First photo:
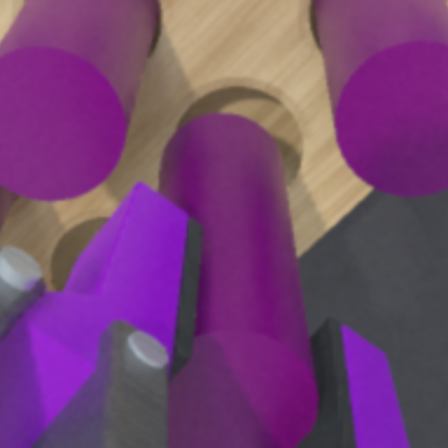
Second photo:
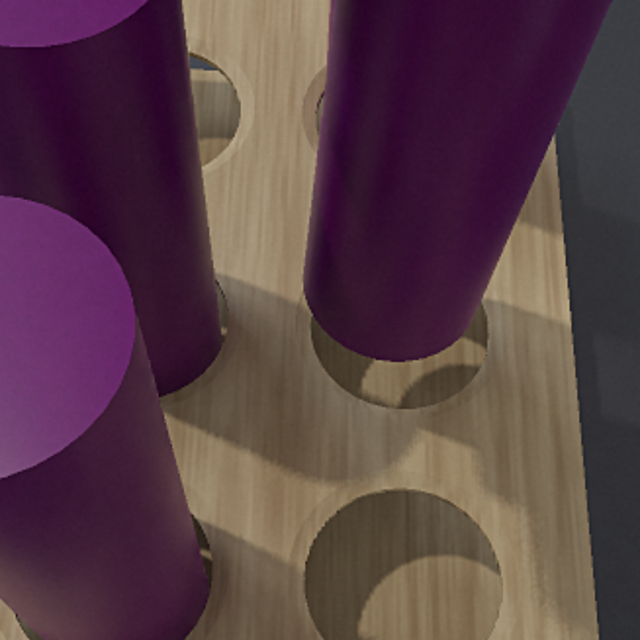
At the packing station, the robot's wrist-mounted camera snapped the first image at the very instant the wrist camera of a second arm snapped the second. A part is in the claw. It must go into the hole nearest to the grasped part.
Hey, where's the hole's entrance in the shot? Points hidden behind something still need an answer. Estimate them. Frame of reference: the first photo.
[237, 152]
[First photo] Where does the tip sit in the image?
[221, 172]
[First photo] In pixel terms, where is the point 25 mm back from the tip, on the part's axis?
[224, 234]
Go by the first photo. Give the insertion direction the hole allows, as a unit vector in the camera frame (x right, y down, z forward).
[0.01, -0.49, 0.87]
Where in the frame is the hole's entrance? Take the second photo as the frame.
[400, 324]
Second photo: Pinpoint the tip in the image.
[391, 282]
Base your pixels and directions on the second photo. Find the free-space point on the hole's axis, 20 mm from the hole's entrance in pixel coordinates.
[420, 234]
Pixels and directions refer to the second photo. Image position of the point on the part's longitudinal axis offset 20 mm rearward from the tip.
[420, 174]
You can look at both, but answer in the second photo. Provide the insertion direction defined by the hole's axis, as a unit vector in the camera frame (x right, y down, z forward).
[-0.04, 0.37, 0.93]
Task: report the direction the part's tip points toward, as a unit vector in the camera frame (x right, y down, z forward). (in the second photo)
[-0.09, 0.37, 0.92]
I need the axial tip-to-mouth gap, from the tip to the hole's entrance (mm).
11.9
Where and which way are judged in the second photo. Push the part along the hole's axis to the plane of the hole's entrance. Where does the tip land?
[382, 332]
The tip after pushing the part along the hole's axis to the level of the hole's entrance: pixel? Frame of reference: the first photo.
[223, 148]
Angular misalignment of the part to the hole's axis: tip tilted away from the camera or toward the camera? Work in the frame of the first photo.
Toward
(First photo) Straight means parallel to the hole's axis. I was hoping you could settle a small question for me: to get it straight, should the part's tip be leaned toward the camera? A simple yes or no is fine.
No
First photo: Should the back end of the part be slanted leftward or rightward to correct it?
It should be slanted leftward.
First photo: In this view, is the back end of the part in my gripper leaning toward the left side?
No
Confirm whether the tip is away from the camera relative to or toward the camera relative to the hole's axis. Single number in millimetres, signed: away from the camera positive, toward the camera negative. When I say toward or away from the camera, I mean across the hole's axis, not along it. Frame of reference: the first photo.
-0.6
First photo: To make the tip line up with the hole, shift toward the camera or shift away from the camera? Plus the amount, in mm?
0.6 mm away
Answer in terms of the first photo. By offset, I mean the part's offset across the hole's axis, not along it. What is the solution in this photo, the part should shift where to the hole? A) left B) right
B
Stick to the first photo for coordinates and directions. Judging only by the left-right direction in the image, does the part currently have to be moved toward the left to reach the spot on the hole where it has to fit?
No
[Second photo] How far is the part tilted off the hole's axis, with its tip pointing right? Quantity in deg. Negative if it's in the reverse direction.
-3
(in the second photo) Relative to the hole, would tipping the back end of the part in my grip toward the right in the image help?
No
